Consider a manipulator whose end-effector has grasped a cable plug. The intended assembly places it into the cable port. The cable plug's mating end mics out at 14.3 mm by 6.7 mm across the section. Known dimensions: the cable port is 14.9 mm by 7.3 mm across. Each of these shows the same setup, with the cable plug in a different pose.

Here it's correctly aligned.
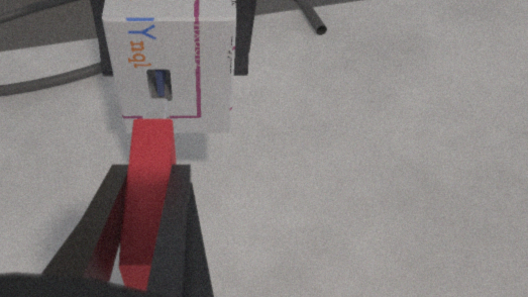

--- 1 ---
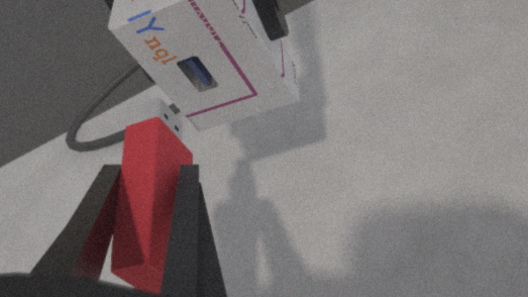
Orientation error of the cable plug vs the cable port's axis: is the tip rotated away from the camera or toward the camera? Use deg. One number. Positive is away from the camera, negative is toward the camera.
-0.9

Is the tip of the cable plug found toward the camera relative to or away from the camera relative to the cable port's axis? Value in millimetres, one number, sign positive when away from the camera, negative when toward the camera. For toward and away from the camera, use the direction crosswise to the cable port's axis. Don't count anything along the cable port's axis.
6.8

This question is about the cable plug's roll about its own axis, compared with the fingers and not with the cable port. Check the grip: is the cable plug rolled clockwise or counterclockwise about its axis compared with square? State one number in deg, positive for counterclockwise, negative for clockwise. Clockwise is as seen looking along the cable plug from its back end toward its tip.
26.1
